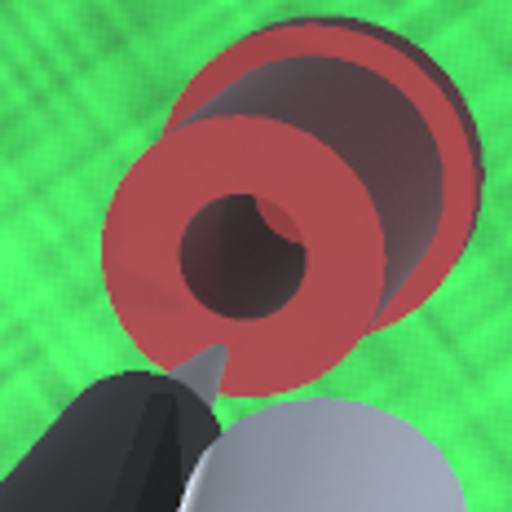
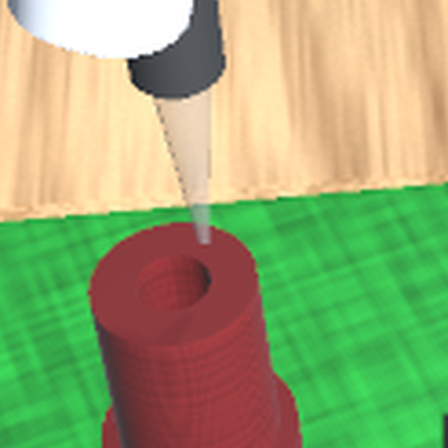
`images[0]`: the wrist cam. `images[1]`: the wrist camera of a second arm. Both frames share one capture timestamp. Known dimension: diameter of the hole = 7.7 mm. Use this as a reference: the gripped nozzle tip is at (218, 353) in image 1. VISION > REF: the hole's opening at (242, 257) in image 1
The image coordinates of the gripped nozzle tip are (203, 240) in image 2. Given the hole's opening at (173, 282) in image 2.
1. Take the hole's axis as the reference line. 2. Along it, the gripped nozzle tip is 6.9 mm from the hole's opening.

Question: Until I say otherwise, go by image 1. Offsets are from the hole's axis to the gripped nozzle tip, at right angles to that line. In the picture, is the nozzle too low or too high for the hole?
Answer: It's too low in the picture.

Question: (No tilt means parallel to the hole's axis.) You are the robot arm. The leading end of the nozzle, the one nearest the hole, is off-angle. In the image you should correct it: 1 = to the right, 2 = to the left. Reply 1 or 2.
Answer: 1

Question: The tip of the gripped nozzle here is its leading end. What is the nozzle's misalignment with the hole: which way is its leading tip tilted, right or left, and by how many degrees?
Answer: Left, 2 degrees
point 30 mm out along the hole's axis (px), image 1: (120, 381)
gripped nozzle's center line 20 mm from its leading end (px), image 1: (148, 444)
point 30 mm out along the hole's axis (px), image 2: (131, 60)
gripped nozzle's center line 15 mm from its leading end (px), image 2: (186, 125)
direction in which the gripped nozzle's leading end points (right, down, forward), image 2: [0.06, 0.76, 0.65]
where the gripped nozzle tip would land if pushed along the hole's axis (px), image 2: (211, 288)
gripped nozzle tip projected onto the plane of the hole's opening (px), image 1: (243, 325)

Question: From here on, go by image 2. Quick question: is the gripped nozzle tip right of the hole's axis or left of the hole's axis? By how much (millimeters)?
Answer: right, 3.7 mm

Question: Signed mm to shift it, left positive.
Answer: 3.7 mm
